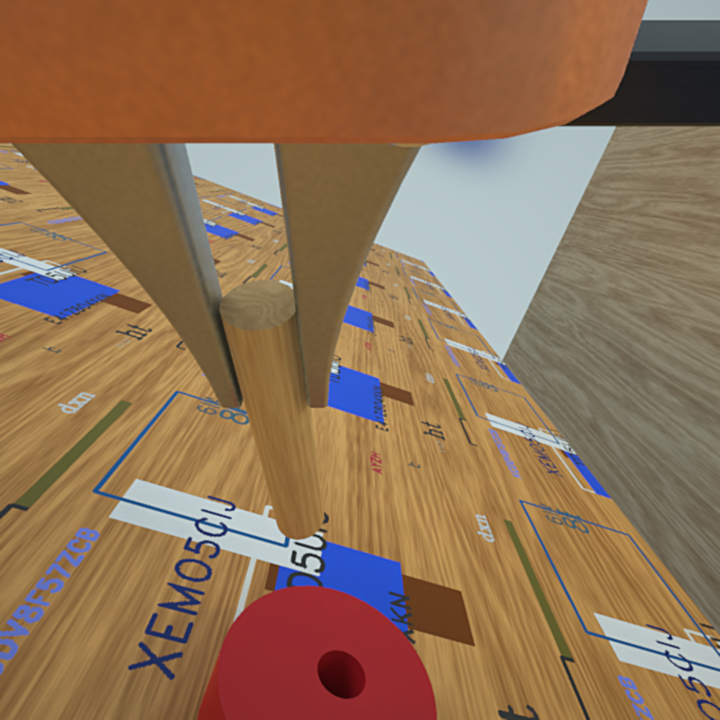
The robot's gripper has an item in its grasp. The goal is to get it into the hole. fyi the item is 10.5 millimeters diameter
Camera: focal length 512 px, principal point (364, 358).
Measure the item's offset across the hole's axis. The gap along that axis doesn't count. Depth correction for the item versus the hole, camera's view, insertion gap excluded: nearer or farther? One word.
farther
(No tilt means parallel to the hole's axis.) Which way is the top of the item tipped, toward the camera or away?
toward
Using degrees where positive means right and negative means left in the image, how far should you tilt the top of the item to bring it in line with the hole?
11.2°
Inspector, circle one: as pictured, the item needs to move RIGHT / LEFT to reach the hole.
Right
